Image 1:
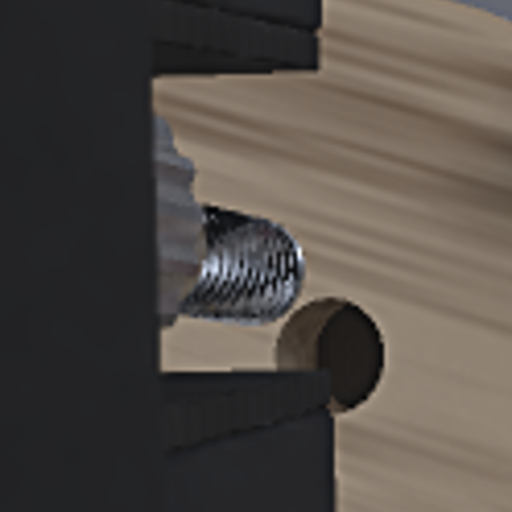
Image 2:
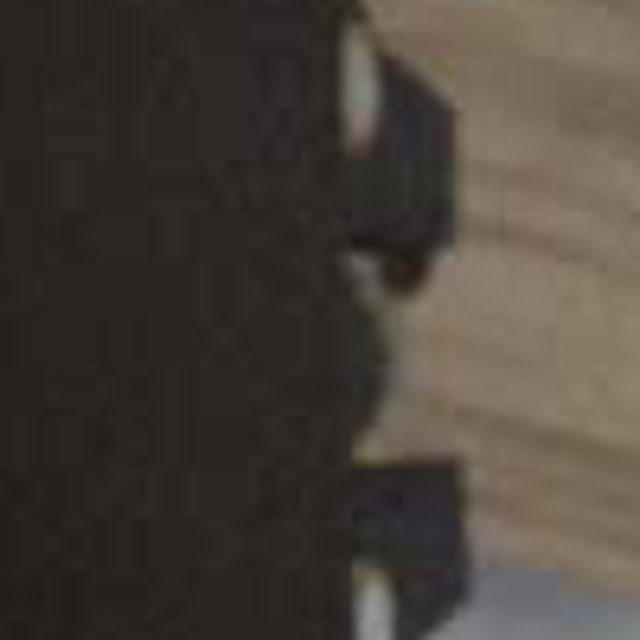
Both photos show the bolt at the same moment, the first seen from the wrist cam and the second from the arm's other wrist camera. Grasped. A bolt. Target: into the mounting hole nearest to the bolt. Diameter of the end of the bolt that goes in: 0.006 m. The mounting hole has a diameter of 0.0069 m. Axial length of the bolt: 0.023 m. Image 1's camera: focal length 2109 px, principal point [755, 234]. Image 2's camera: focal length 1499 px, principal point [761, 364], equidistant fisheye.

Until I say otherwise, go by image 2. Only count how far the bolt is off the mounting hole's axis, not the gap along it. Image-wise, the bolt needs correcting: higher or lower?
Higher
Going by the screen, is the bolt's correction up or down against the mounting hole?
The correction is up on the screen.
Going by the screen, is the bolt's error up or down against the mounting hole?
The error is down on the screen.
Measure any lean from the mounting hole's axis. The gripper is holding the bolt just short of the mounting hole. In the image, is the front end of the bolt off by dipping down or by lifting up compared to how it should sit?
up
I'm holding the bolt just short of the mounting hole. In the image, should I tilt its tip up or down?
Down
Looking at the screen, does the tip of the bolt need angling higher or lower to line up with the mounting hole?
Lower
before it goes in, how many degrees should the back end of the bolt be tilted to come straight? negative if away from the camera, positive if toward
-4°
